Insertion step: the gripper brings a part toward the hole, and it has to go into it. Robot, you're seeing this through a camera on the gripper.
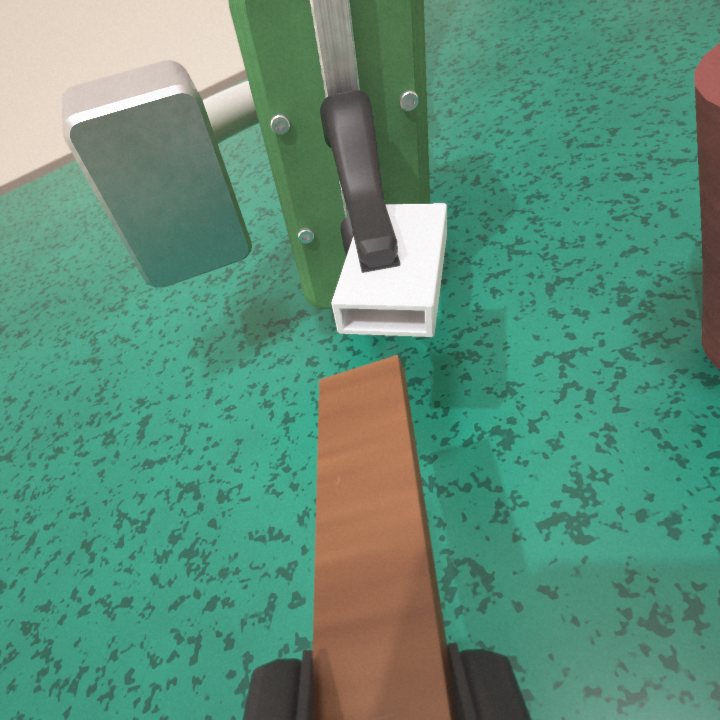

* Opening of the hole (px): (383, 320)
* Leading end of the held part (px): (361, 373)
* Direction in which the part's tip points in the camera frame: [-0.04, -0.66, 0.75]
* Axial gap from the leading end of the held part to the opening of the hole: 14.7 mm
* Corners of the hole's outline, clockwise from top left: (340, 309), (424, 311), (425, 332), (344, 329)
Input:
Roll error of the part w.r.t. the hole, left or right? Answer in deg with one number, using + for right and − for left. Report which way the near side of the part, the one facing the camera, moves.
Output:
-15
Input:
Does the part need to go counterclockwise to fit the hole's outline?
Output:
No
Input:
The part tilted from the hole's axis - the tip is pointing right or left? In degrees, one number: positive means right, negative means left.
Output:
-12
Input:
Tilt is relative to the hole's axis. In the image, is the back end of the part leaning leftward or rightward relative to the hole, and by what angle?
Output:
Rightward, 12°
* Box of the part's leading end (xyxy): [319, 354, 404, 392]
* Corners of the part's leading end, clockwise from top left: (319, 378), (397, 354), (404, 368), (327, 392)
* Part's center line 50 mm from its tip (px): (381, 679)
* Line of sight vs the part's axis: 43°
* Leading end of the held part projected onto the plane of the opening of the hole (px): (374, 319)
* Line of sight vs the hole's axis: 44°
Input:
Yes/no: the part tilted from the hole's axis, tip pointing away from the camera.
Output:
Yes
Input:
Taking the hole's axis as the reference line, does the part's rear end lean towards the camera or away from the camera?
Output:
Towards
